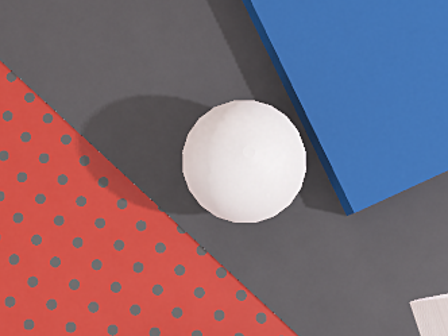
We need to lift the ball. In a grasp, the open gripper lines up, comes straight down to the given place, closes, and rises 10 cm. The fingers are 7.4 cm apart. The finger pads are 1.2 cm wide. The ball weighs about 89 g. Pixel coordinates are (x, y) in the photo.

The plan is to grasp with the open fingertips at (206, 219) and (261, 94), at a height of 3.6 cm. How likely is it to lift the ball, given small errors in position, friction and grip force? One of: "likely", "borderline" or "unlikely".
likely
